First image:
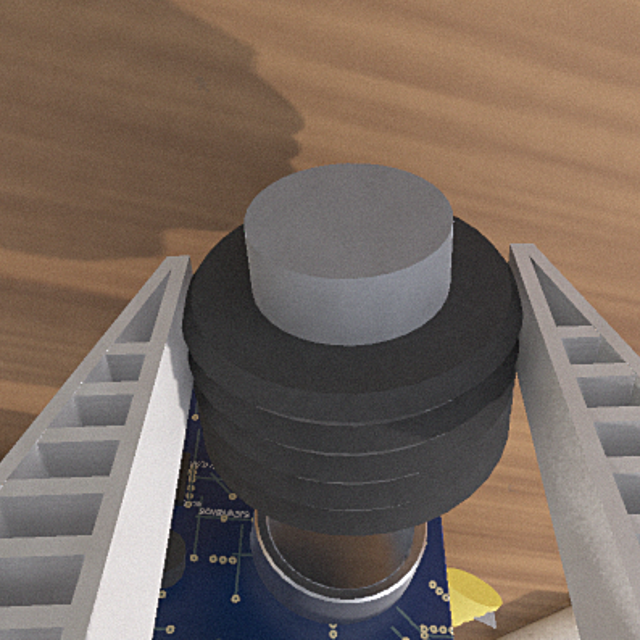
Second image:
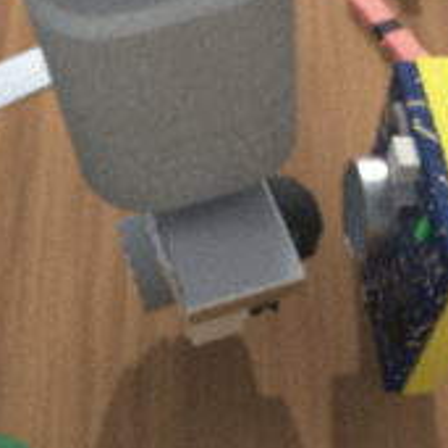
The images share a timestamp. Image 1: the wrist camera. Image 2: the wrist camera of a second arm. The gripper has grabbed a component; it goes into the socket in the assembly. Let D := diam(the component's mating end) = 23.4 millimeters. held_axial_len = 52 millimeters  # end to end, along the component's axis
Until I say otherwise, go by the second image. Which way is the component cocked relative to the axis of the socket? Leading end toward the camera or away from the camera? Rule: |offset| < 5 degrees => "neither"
neither
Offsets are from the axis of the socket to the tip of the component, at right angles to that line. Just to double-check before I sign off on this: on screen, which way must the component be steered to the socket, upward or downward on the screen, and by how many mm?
Downward, 1 mm
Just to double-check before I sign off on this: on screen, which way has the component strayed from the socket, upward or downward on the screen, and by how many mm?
Upward, 1 mm
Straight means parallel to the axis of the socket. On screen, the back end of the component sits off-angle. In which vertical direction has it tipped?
Down
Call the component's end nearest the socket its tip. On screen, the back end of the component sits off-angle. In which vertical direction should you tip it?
Up
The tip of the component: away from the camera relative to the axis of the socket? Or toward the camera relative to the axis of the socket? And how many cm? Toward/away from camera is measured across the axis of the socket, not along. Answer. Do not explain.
Away, 0.1 cm
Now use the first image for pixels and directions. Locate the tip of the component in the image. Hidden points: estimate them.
(358, 483)
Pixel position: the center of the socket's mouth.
(342, 514)
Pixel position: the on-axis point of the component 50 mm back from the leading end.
(349, 231)
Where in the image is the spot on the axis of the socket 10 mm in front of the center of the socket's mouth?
(351, 484)
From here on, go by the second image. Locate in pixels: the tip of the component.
(315, 210)
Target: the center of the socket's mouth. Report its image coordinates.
(354, 212)
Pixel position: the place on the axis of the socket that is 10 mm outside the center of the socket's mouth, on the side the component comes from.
(318, 214)
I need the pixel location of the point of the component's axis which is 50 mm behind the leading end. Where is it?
(139, 264)
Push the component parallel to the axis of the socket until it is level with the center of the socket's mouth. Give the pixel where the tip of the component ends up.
(353, 209)
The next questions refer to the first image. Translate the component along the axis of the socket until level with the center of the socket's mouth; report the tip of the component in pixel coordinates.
(348, 515)
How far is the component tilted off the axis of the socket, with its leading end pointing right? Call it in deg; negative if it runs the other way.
13
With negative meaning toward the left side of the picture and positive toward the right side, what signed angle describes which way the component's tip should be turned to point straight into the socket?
-13°
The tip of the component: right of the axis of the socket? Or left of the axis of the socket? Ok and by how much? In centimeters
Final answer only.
Right, 0.1 cm
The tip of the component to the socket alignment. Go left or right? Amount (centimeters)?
Left, 0.1 cm
